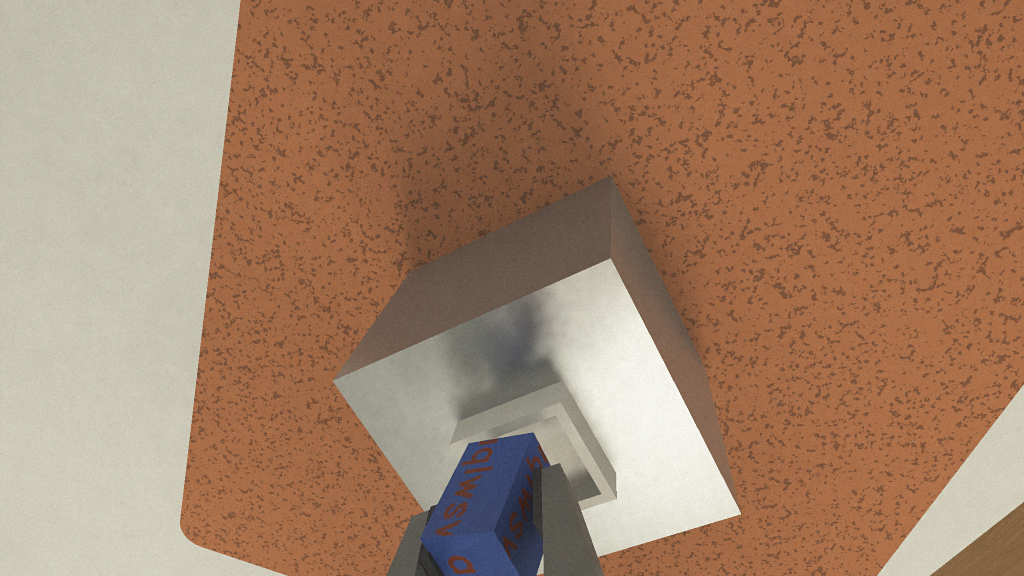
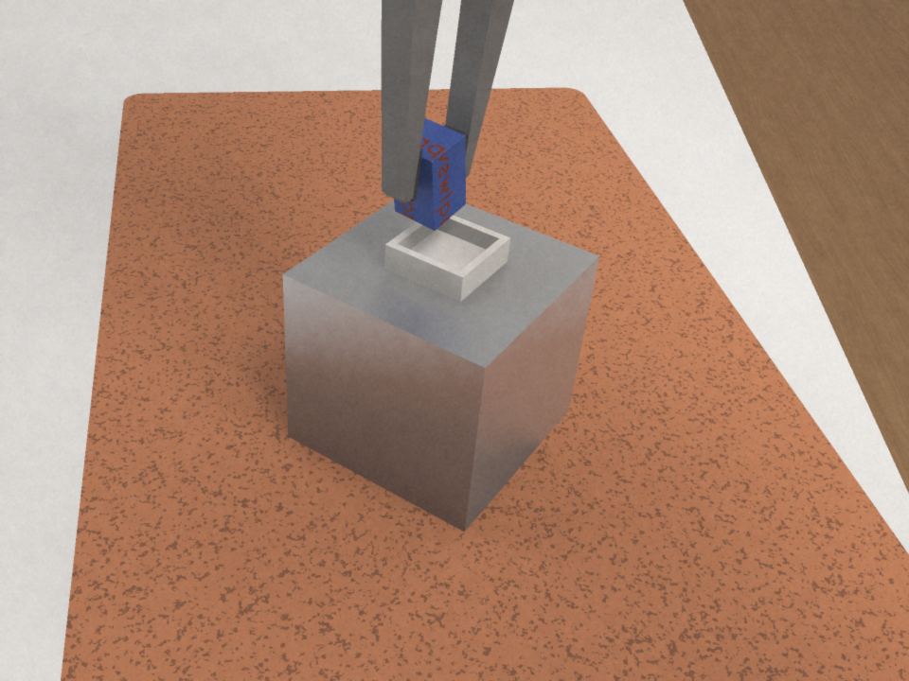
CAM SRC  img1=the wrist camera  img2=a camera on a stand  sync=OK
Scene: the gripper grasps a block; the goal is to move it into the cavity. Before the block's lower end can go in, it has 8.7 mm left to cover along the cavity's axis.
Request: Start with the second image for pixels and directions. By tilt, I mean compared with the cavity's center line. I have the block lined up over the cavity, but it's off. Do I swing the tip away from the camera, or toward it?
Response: Toward the camera.
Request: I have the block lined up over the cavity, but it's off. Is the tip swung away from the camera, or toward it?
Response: Away from the camera.
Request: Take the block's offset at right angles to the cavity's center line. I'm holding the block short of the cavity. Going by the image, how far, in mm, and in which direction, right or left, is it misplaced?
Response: 7 mm, left
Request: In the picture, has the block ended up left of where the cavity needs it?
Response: Yes
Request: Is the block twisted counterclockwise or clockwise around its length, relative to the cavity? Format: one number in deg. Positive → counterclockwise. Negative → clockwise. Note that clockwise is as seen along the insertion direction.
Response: -4.5
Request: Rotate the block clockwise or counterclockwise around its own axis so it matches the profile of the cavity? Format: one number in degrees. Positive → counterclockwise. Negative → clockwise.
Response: +4.5
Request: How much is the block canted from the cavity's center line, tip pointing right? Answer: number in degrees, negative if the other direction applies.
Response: +5.0
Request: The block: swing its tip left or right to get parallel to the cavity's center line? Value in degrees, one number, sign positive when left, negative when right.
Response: +5.0
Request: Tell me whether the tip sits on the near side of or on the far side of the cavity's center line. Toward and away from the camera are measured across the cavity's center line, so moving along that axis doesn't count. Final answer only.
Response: Far side
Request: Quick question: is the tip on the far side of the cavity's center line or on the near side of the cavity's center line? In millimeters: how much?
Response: 6 mm to the far side
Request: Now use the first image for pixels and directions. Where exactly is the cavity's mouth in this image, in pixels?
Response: (533,471)
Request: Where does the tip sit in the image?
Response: (515,465)
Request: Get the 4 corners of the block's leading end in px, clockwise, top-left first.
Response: (468,442), (533,431), (563,489), (499,497)
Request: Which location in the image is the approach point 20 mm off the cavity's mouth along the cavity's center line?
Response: (523,532)
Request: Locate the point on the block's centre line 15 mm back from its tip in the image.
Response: (495,516)
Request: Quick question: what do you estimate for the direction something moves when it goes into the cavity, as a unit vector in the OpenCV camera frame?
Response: [0.13, -0.41, 0.90]
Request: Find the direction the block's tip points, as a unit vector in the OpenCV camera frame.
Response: [0.29, -0.48, 0.83]
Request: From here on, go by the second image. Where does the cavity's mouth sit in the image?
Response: (448,241)
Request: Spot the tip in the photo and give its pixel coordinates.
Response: (430,207)
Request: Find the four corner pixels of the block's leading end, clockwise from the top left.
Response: (394,211), (426,185), (465,204), (434,231)
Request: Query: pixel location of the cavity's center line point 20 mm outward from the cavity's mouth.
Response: (453,187)
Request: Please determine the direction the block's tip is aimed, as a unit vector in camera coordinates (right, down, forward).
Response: [0.02, 0.67, 0.74]
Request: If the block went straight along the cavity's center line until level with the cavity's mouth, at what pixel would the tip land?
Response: (428,230)
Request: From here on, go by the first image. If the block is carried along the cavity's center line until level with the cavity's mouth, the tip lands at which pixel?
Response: (520,442)
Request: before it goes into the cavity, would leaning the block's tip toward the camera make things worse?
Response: yes
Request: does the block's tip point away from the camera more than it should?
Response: no
